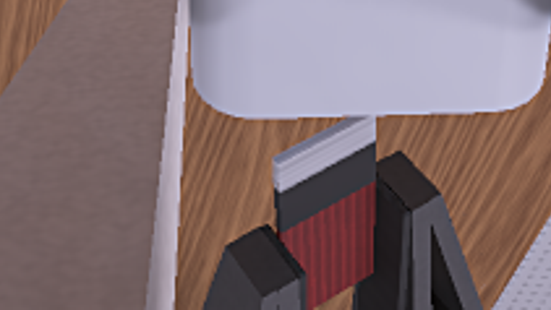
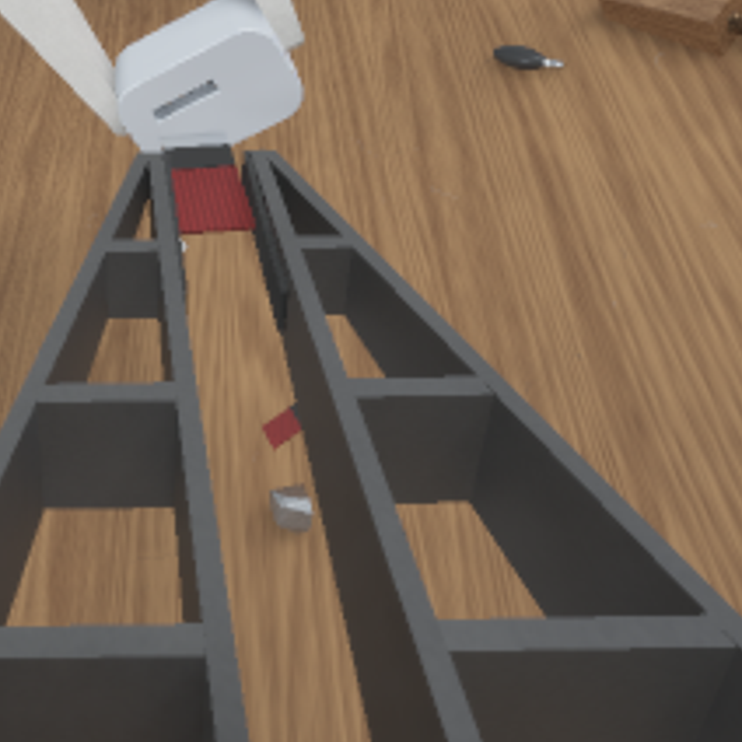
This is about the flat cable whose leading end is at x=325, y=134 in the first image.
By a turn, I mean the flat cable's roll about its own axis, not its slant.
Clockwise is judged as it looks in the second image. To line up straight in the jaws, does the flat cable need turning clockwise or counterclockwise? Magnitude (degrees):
clockwise, 2°
